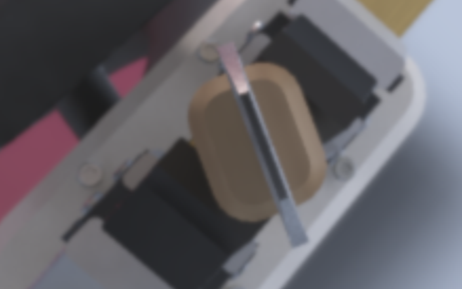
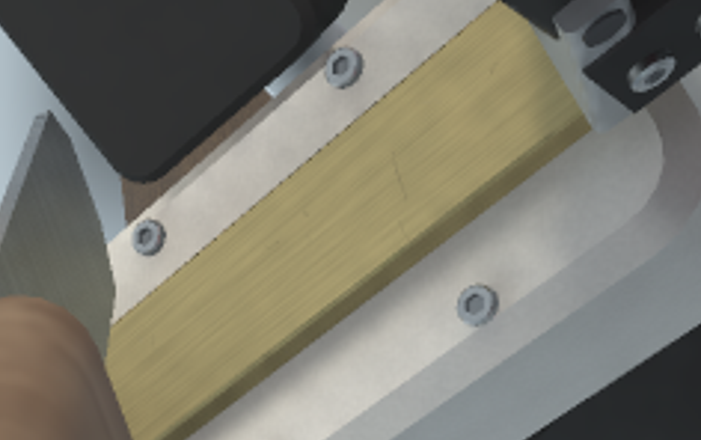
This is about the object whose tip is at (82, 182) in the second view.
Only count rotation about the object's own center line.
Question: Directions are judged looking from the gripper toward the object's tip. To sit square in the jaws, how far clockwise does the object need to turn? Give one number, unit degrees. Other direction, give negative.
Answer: 28
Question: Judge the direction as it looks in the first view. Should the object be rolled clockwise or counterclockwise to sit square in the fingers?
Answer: Counterclockwise
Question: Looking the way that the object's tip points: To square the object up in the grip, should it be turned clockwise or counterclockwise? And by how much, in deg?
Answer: 28 degrees clockwise
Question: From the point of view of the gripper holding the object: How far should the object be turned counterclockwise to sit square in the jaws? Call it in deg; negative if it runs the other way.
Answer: -28
